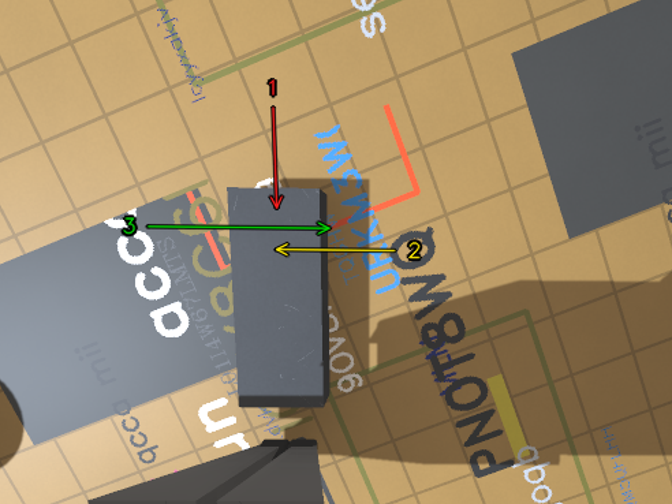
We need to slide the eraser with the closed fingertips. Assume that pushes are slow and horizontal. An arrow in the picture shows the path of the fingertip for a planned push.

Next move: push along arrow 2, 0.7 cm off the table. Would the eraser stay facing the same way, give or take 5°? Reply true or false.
false
